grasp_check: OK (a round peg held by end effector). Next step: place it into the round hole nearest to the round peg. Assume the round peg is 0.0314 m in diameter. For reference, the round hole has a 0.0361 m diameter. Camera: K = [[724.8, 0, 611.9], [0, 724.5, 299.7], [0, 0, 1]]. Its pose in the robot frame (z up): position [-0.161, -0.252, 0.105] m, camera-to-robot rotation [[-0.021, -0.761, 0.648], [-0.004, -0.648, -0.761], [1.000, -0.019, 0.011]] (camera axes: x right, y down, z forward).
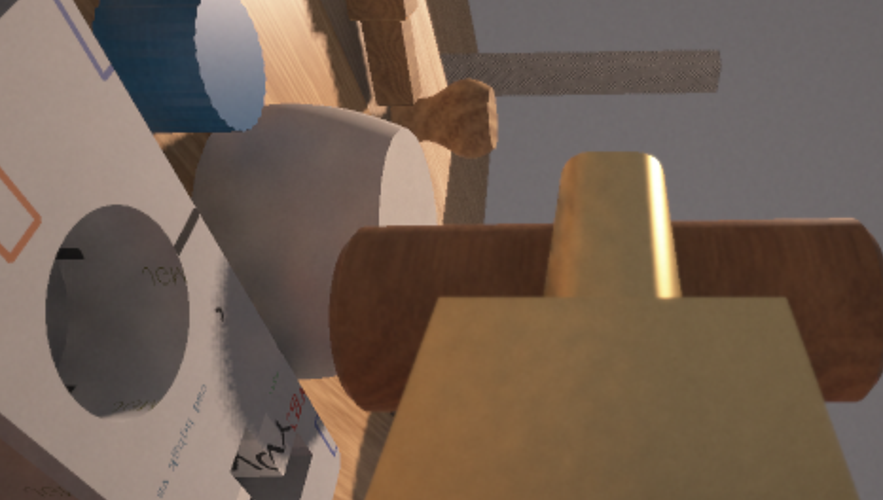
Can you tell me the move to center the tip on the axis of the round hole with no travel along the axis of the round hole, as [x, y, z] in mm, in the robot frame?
[0.5, 2.2, 0.0]

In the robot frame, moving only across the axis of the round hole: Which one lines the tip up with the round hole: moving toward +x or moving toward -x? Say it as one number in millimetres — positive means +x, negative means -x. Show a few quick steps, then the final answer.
Move toward the bottom of the picture ≈ -1.8 mm, along [-0.77, -0.64, 0.00]
Move further from the camera ≈ -1.3 mm, along [0.64, -0.77, 0.00]
x: -1.8 × -0.77 + -1.3 × 0.64 = 0.6 mm
So: 0.6

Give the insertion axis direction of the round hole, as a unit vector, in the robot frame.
[0.00, 0.00, -1.00]

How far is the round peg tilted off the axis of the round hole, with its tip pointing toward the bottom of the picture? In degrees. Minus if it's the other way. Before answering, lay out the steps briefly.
Tip at [359, 318]
50 mm back along its center line: [653, 313]
If it were straight, that would be at [653, 313]
The difference has a component of 0.1 px toward the bottom of the picture
At about 5.85 px/mm, that's 0.1 / 5.85 = 0.0 mm
Its rear end leans asin(0.0 / 50) = 0° that way
So: 0

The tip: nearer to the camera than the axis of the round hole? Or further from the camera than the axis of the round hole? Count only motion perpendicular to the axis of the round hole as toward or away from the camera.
Further

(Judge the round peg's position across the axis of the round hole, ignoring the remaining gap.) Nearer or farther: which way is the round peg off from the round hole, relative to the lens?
Farther

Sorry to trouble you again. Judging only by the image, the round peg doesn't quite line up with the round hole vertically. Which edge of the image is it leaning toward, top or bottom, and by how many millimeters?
Bottom, 1.8 mm

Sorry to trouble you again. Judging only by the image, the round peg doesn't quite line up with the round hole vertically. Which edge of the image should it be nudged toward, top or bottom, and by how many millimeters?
Top, 1.8 mm

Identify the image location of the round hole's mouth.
[128, 312]

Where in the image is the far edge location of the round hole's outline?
[189, 312]

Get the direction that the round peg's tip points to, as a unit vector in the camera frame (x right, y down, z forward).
[-1.00, 0.02, -0.01]

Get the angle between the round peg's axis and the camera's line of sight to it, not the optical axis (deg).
71 degrees

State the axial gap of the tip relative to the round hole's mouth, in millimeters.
38.2 mm

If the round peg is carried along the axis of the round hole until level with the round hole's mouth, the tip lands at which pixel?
[133, 323]
